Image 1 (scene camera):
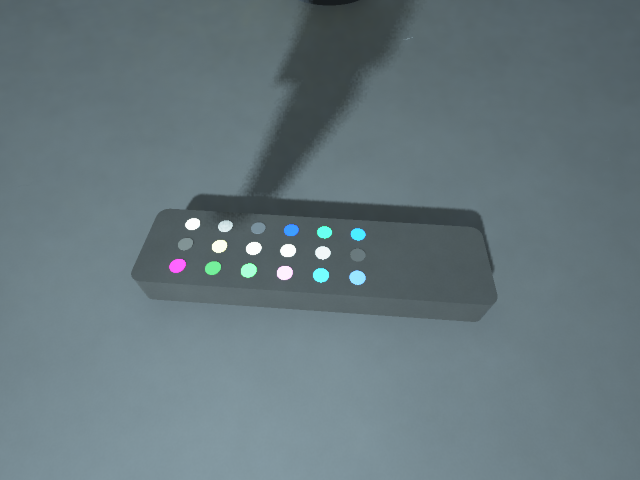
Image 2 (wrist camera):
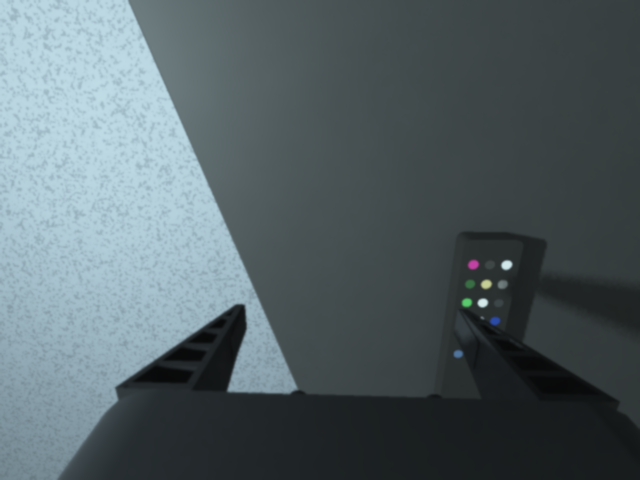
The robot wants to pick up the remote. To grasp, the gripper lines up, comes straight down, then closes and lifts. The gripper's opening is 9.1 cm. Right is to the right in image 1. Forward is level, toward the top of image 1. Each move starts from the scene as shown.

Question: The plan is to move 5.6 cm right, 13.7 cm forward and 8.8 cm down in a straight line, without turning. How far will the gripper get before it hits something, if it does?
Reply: All the way

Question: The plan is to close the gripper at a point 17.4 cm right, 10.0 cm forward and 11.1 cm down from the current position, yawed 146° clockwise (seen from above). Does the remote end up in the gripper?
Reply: No.

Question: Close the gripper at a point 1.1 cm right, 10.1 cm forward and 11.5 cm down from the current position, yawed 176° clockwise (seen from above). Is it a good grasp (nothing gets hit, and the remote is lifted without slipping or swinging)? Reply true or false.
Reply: true

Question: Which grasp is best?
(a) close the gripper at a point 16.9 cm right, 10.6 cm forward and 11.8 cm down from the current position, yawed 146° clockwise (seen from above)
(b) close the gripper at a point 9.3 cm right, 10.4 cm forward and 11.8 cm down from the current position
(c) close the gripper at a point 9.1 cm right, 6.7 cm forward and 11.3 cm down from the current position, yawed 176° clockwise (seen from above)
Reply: (b)

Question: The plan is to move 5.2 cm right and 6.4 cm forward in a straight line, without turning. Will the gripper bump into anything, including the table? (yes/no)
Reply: no

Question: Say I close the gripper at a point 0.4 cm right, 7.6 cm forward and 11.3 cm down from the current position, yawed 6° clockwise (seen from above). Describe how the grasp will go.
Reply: A finger hits the remote on the way in.

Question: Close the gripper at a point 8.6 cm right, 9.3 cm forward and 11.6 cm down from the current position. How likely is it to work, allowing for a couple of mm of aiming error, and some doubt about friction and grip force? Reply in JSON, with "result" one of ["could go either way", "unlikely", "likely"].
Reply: {"result": "likely"}

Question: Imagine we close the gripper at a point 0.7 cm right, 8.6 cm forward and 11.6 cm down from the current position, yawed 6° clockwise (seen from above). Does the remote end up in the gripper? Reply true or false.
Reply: false

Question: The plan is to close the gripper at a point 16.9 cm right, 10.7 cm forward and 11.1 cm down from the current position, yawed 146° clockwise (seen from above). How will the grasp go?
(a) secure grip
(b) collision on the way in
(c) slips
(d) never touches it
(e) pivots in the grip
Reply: c

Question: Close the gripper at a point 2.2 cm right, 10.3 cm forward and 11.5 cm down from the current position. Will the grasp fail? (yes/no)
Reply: no
